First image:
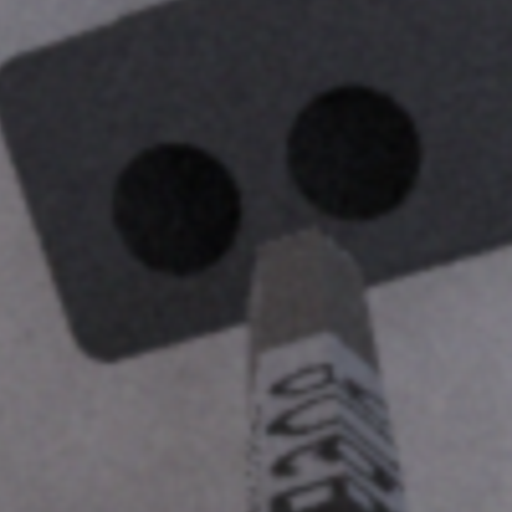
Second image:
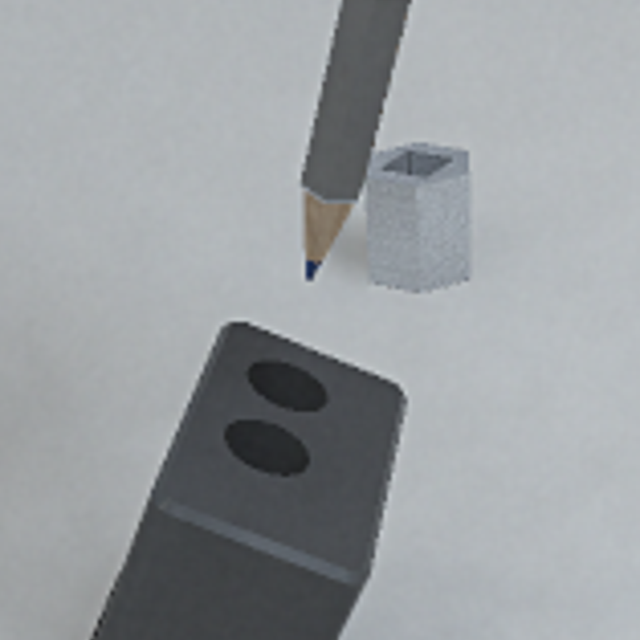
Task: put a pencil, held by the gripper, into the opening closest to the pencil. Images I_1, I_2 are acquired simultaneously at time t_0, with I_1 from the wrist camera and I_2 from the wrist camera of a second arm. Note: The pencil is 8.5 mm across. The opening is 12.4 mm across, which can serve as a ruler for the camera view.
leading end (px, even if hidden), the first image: (300, 239)
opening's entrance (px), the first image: (353, 153)
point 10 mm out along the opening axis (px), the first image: (333, 168)
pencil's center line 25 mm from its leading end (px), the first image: (307, 322)
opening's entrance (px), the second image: (267, 447)
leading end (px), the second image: (309, 278)
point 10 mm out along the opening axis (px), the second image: (291, 388)
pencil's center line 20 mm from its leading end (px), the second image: (341, 147)
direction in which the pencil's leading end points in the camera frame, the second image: [-0.19, 0.67, 0.71]
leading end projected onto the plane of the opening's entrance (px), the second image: (245, 434)
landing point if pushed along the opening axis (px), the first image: (354, 192)
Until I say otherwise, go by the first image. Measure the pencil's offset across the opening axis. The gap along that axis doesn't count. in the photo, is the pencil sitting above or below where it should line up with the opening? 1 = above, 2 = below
2
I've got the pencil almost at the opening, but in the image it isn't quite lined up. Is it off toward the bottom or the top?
bottom
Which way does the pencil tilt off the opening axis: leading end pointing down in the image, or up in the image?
up
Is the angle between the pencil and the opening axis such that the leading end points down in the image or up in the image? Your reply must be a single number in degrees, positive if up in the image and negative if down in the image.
+3
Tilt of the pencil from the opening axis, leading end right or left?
left
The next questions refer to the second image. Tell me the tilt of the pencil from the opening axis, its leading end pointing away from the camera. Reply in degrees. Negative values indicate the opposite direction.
+11
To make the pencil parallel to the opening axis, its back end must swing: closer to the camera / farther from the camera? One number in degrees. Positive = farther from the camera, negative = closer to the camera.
+11
